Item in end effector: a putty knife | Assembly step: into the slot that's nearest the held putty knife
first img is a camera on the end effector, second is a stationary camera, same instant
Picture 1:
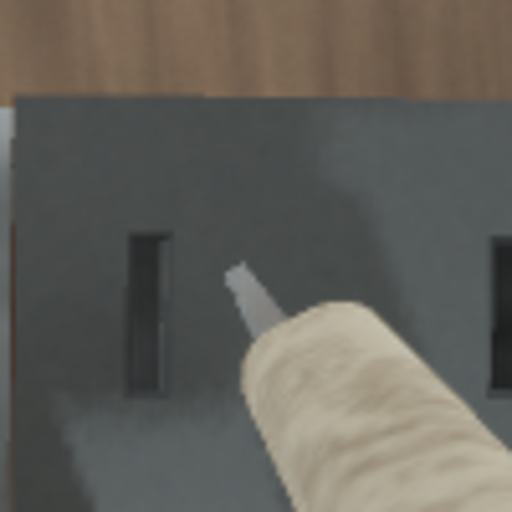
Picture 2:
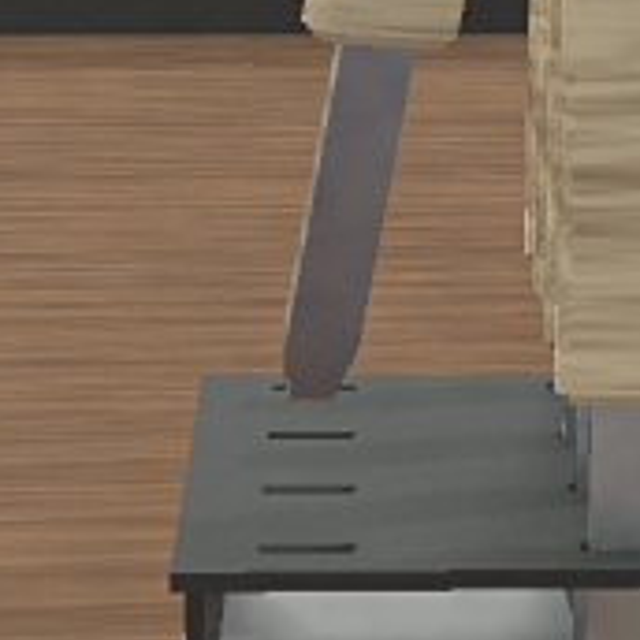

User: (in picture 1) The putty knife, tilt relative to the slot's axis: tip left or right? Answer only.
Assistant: Right

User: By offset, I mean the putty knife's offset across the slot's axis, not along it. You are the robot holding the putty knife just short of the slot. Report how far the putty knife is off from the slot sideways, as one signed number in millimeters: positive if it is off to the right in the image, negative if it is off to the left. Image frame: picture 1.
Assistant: +4.6 mm

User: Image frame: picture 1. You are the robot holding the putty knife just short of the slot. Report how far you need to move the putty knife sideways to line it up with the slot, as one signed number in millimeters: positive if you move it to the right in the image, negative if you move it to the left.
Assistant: -4.6 mm

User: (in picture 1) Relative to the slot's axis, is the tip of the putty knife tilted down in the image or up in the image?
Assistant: Up

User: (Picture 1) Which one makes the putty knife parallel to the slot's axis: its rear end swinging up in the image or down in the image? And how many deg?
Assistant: Up, 9.5°

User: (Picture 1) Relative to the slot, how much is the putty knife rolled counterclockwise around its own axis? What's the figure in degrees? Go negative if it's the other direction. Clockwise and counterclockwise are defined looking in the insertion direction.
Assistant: +26.6

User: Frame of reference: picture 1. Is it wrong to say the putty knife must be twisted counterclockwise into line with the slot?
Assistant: Yes
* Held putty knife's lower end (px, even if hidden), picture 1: [252, 320]
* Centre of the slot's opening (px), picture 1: [149, 316]
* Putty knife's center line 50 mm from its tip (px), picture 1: [353, 463]
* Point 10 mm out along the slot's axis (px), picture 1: [170, 318]
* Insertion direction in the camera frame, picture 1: [0.02, 0.08, 1.00]
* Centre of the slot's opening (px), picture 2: [307, 548]
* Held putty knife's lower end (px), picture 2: [309, 398]
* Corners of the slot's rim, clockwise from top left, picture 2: [261, 546], [353, 545], [353, 550], [261, 551]
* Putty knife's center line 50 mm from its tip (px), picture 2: [370, 79]
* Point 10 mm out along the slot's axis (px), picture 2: [308, 483]
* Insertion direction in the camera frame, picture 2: [-0.03, 0.99, 0.14]
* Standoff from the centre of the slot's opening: 2.18 cm
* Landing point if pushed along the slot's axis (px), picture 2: [308, 539]
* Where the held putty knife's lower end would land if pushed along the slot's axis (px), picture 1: [200, 317]

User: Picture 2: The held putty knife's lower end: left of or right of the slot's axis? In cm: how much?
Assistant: Right, 0.01 cm
